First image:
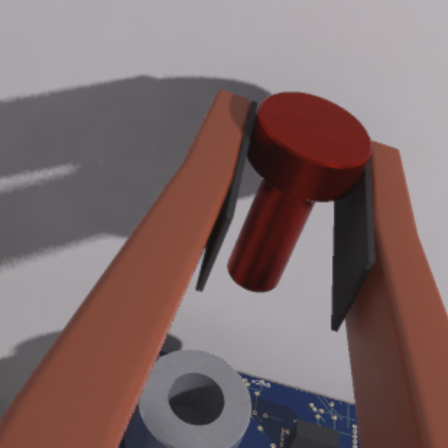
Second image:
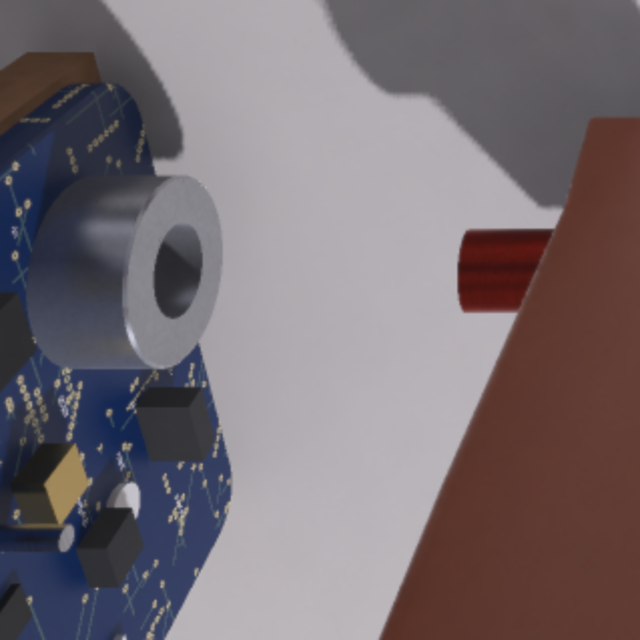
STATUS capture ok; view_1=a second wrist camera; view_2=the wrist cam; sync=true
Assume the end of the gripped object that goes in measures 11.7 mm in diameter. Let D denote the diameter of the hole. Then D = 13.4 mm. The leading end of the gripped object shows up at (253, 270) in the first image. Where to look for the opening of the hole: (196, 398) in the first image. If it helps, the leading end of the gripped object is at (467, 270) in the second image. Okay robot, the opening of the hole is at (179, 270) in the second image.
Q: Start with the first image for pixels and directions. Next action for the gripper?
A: It's lined up and straight, so push it straight in.
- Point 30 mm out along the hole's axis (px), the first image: (237, 307)
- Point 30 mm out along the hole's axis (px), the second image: (389, 270)
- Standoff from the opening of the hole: 41.1 mm
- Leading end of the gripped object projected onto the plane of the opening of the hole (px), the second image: (178, 270)
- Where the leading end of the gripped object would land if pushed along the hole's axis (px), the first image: (196, 398)
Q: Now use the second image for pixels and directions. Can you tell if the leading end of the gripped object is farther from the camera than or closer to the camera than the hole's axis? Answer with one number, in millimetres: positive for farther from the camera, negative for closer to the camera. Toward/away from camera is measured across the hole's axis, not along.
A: 0.0
